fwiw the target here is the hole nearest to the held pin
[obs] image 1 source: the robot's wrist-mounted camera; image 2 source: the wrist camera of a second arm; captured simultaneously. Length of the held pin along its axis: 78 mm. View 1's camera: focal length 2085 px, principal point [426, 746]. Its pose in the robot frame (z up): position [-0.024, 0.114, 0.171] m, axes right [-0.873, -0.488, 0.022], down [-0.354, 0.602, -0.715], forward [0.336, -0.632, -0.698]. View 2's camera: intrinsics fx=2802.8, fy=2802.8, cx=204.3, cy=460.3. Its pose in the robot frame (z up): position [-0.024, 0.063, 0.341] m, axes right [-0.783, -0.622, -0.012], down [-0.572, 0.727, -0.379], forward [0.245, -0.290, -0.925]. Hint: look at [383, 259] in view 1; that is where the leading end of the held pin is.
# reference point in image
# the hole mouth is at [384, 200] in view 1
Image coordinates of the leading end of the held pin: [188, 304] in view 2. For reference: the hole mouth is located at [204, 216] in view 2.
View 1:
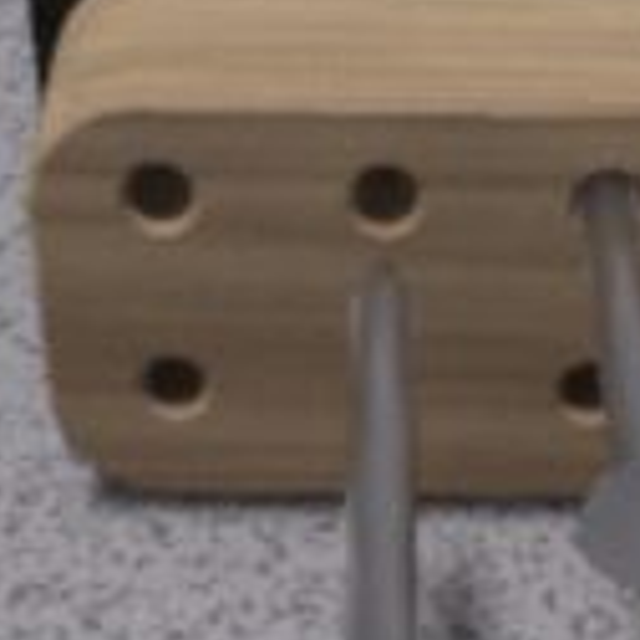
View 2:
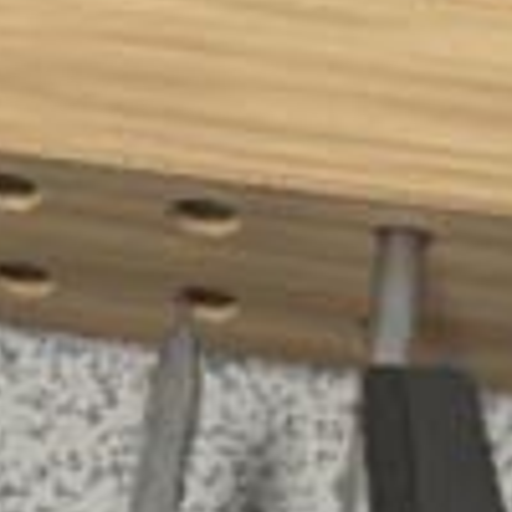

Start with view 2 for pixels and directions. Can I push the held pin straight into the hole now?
Yes. It's lined up and straight, so push it straight in.
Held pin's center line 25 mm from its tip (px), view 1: [382, 414]
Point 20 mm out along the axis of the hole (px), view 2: [176, 380]
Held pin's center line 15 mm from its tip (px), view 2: [167, 430]
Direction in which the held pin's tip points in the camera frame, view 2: [0.15, -0.92, 0.37]
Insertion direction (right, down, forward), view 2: [0.15, -0.92, 0.37]
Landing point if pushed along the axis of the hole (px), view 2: [203, 216]
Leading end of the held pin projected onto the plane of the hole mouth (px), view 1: [384, 200]
